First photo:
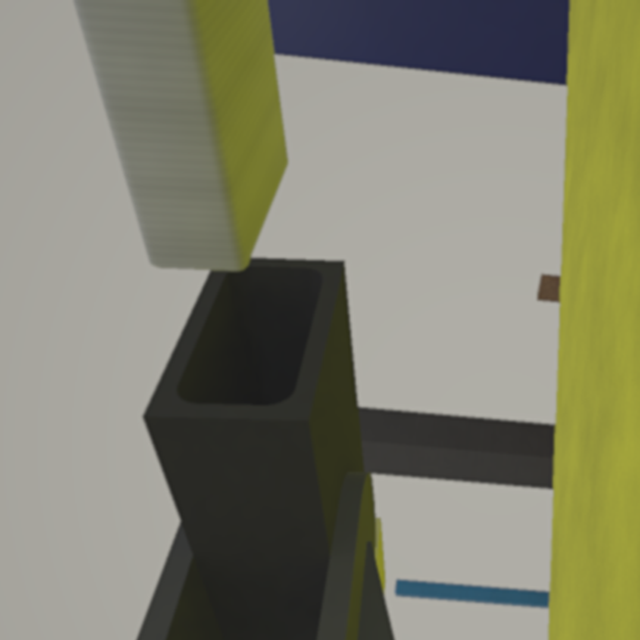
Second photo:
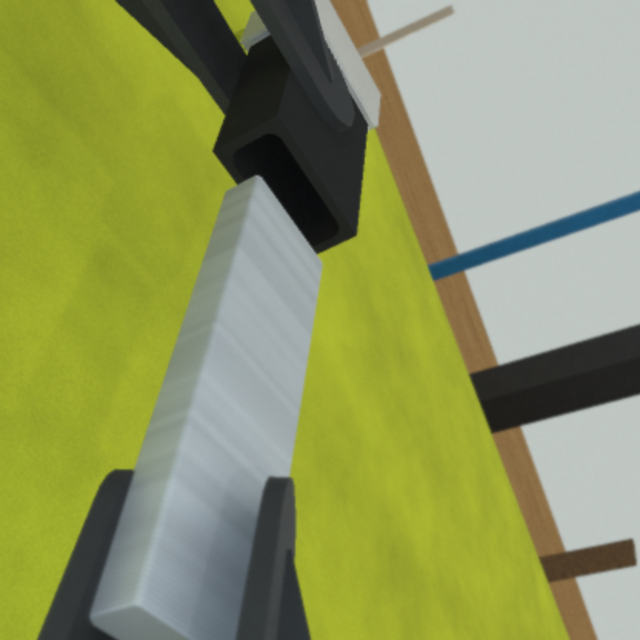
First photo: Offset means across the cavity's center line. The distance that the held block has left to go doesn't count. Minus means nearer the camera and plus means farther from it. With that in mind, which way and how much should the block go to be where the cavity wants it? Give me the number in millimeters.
+1.0 mm

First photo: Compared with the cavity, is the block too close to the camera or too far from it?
Too close

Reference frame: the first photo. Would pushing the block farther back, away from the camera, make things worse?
No

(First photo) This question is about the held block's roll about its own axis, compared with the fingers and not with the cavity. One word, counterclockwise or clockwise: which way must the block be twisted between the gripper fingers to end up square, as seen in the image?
clockwise

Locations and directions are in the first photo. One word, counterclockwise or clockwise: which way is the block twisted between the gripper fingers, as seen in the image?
counterclockwise
